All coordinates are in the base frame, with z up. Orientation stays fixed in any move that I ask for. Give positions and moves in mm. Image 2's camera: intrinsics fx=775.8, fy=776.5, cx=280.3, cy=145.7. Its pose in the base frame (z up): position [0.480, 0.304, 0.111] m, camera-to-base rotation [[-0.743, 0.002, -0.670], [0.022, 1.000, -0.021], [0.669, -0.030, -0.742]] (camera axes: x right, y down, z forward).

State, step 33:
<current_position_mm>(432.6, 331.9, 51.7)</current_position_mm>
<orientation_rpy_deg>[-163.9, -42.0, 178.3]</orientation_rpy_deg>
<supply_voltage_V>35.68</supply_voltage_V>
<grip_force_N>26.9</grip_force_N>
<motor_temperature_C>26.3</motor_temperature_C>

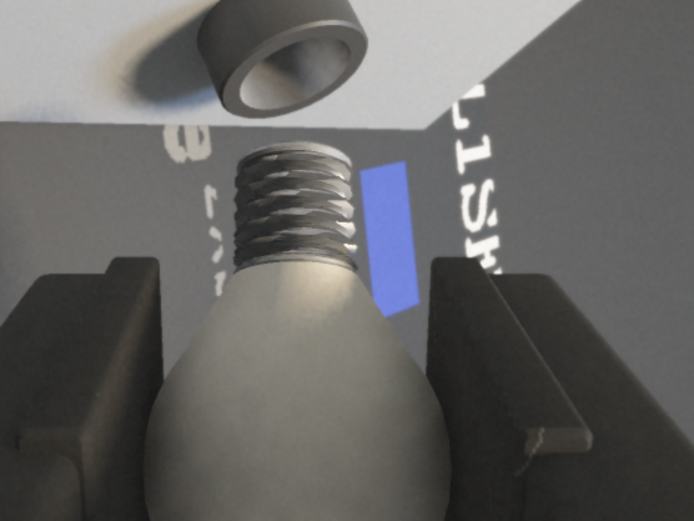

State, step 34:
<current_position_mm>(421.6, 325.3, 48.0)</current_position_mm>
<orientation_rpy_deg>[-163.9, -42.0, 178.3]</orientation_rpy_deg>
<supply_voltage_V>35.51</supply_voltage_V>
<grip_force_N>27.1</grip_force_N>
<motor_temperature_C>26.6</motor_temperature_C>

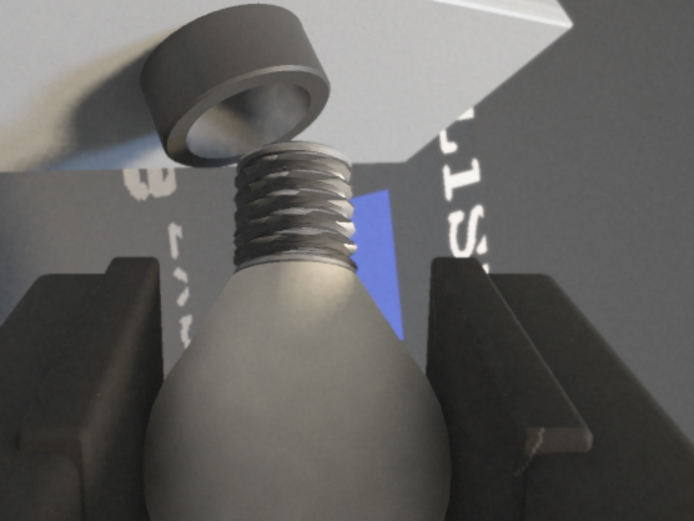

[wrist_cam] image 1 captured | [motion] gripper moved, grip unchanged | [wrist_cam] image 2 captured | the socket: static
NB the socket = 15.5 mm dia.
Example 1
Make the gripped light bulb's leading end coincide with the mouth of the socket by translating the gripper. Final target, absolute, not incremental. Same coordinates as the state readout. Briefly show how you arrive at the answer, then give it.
Now at (421.6, 325.3, 48.0)
Move by (3.8, -5.1, -3.3)
x: 421.6 + 3.8 = 425.4
y: 325.3 - 5.1 = 320.2
z: 48.0 - 3.3 = 44.7
Answer: (425.4, 320.2, 44.7)

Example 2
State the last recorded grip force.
27.1 N

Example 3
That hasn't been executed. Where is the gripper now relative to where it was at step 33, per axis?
(-11.0, -6.6, -3.7)
